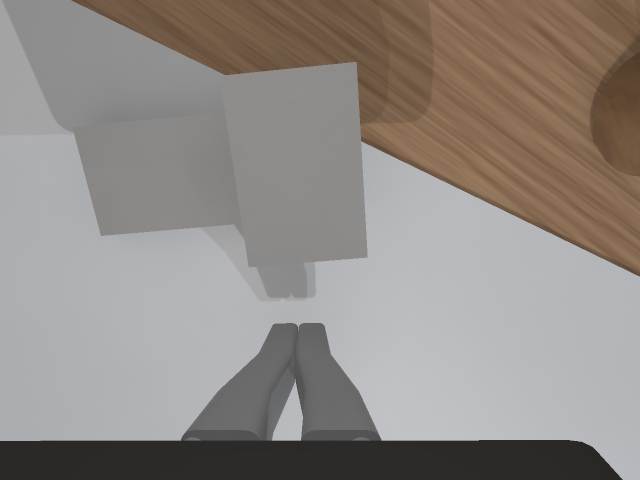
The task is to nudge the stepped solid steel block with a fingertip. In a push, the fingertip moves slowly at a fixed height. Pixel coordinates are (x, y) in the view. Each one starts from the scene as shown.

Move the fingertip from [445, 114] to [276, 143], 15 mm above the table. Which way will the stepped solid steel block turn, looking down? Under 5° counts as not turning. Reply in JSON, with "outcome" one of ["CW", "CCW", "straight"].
{"outcome": "CCW"}

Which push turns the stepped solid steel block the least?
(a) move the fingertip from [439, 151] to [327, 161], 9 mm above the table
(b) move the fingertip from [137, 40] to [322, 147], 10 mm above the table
(a)

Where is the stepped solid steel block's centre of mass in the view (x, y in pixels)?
[263, 168]

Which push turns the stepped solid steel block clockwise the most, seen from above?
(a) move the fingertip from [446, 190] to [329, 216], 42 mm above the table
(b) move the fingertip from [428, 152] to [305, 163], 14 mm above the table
(a)
